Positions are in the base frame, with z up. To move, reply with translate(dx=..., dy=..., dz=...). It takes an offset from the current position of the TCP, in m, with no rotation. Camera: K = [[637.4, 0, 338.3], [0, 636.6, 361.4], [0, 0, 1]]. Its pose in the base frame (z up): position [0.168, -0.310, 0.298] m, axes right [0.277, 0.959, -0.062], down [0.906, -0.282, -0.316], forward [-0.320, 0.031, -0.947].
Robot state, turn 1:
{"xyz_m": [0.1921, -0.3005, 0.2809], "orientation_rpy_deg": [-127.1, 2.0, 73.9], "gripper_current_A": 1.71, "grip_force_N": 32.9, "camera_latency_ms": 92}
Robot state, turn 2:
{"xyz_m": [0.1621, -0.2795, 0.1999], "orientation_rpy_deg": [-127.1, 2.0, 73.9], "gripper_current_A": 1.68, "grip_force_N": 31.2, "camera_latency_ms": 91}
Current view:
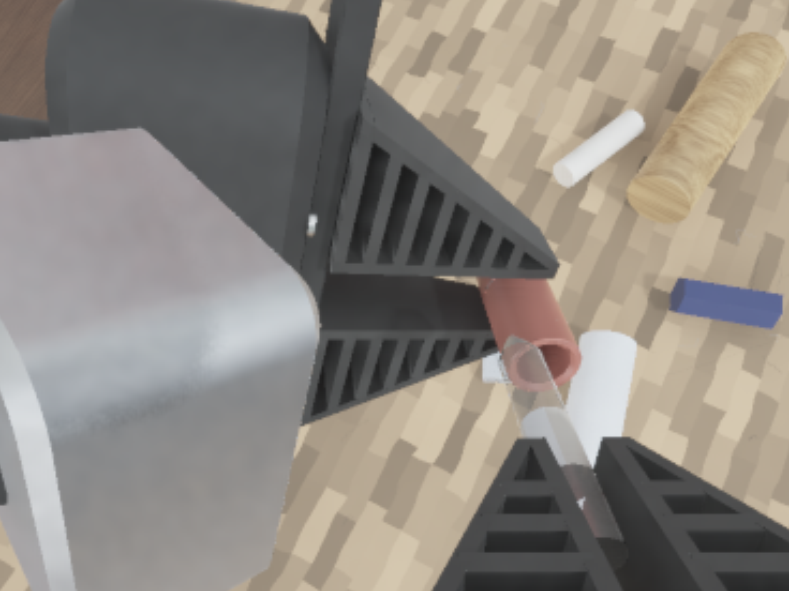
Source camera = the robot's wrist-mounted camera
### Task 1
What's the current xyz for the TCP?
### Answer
[0.1621, -0.2795, 0.1999]
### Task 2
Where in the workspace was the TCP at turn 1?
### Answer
[0.1921, -0.3005, 0.2809]
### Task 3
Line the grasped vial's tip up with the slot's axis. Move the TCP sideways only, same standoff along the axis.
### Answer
translate(dx=0.0057, dy=0.0065, dz=-0.0076)
